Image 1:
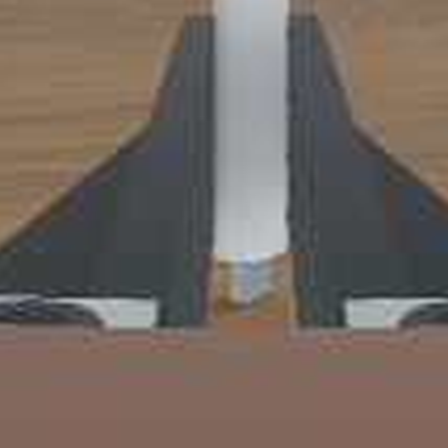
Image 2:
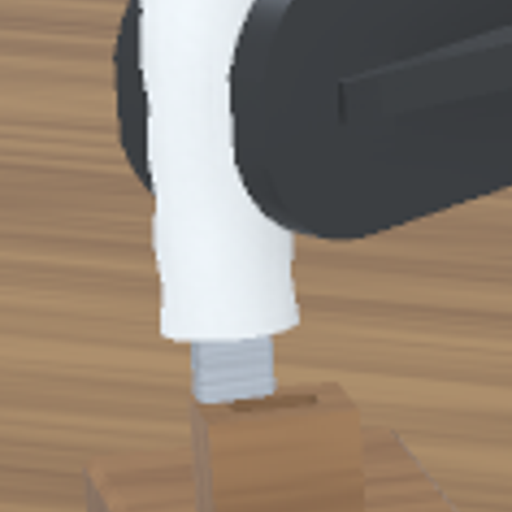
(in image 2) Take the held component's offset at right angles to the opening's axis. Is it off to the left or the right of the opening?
left
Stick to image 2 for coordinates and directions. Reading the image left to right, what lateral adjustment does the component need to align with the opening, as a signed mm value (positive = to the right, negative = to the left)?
+3 mm
